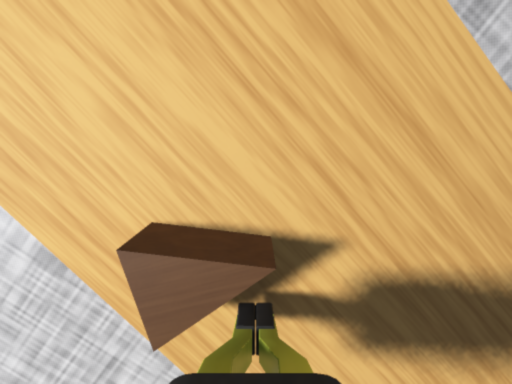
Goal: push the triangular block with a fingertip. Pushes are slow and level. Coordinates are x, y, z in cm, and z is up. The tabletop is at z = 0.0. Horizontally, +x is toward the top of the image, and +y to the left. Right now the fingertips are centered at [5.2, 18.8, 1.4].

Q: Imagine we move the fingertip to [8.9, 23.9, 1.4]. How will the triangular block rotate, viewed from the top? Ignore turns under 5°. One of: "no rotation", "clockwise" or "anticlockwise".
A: clockwise
